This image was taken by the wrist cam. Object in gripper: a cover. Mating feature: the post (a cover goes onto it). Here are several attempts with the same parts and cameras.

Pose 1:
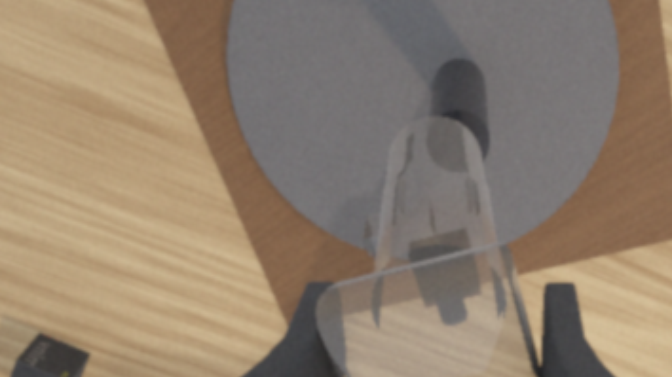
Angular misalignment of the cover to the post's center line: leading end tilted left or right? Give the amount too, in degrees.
left, 2.3°
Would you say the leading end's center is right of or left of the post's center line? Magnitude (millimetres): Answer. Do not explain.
left, 5.4 mm
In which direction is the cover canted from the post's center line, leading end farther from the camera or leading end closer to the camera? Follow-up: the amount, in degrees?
closer, 0.9°
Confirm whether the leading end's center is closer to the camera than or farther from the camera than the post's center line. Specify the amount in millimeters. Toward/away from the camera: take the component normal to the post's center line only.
farther, 1.4 mm

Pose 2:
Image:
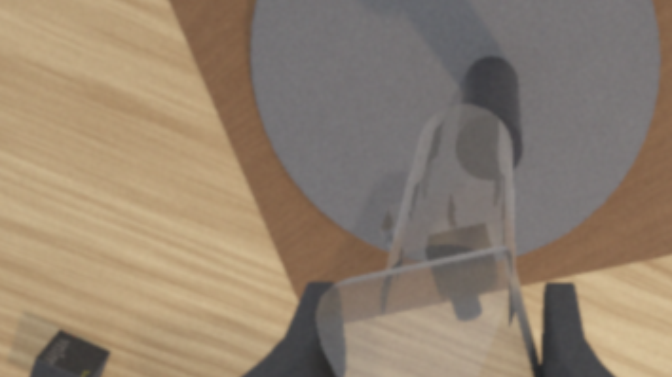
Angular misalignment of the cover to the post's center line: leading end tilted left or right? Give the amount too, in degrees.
right, 0.3°
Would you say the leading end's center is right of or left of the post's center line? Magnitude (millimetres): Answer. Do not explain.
left, 5.6 mm
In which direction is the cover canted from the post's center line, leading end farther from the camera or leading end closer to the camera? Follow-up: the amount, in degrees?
closer, 2.1°
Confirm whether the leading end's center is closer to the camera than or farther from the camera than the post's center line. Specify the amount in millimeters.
farther, 0.6 mm

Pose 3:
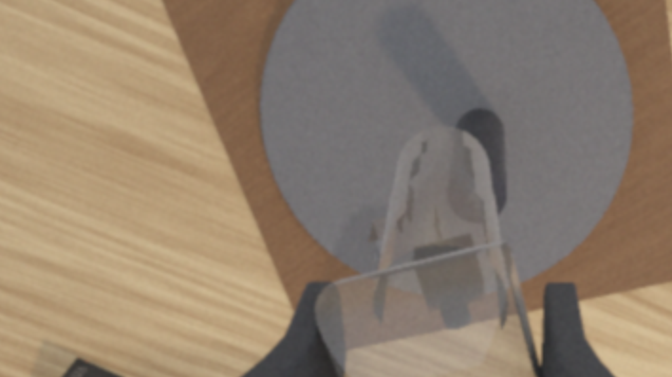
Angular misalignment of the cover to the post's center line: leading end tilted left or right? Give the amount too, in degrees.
left, 2.6°
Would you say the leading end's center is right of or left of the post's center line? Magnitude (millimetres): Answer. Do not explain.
left, 9.0 mm
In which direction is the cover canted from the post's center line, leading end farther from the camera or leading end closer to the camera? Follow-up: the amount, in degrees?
farther, 0.6°
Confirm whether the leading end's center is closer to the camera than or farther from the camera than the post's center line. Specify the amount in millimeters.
closer, 11.4 mm

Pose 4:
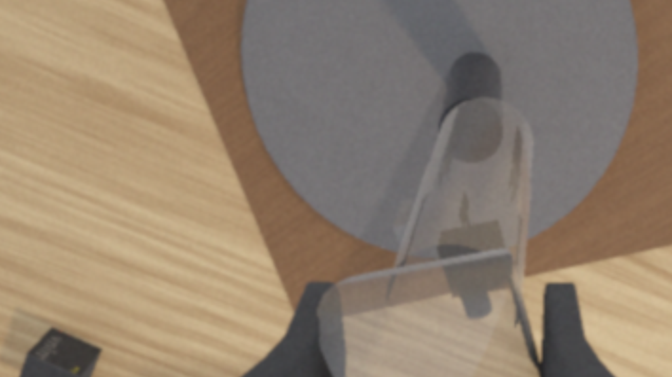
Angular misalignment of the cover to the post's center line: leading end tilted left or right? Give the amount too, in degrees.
right, 3.8°
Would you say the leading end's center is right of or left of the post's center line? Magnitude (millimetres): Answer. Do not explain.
right, 3.8 mm
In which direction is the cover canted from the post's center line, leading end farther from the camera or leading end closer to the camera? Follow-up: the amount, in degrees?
closer, 5.8°

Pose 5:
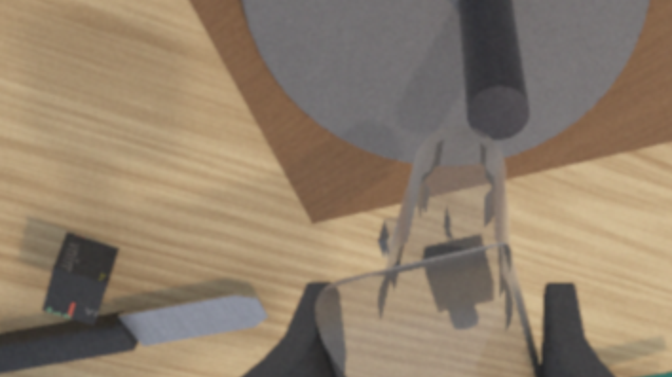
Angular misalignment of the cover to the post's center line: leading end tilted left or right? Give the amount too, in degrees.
right, 2.4°
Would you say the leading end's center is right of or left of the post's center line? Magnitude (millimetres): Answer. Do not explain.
left, 10.8 mm
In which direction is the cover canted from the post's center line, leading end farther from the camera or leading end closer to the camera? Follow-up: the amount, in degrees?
farther, 20.0°
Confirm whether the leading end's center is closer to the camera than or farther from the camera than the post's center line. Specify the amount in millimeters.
farther, 2.0 mm

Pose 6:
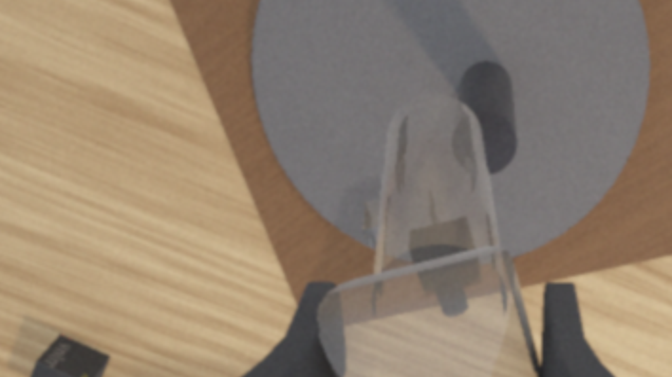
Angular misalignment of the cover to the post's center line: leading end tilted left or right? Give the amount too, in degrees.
left, 4.7°
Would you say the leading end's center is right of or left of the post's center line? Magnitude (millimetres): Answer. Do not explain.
left, 12.0 mm
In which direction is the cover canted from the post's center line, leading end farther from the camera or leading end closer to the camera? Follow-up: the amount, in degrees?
closer, 5.5°
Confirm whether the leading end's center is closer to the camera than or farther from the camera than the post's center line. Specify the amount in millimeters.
closer, 1.8 mm

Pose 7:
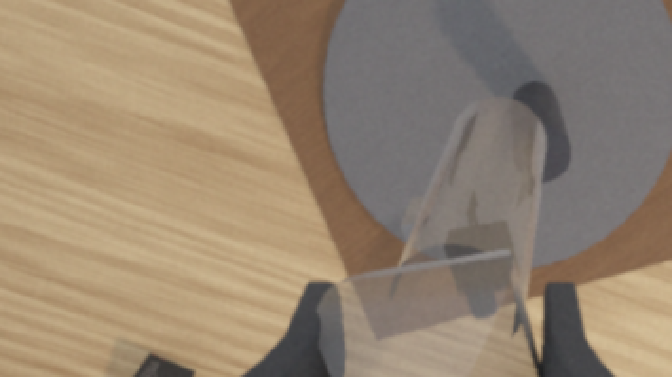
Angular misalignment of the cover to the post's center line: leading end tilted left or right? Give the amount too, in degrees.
right, 7.0°
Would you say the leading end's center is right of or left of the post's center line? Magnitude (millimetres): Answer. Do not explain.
left, 10.8 mm
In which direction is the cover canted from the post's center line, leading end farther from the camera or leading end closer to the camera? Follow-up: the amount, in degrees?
closer, 6.2°
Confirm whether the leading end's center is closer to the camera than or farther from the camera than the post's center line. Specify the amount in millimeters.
closer, 13.7 mm

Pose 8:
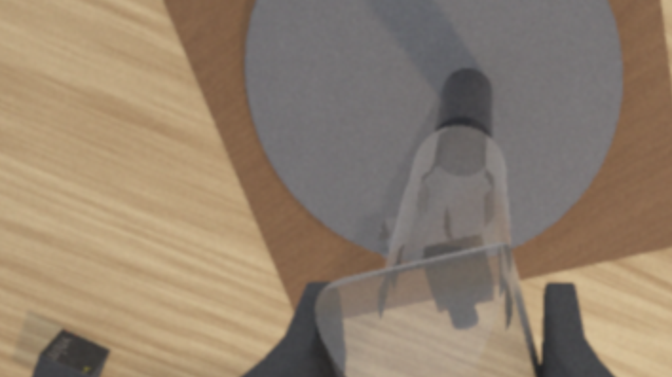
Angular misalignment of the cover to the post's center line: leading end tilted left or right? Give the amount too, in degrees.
0.0°
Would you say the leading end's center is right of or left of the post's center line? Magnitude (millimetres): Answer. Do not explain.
0.0 mm
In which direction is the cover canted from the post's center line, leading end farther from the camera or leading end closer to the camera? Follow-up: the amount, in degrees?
0.0°
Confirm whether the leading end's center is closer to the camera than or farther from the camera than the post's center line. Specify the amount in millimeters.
0.0 mm
